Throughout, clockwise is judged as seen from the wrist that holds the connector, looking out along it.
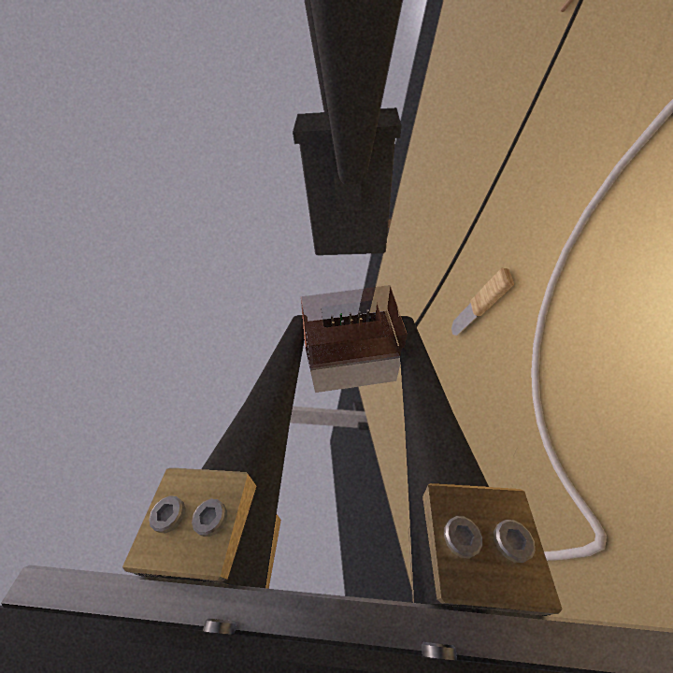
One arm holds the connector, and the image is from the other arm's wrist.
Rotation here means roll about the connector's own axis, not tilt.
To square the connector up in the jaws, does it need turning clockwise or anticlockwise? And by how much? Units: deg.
anticlockwise, 9 degrees
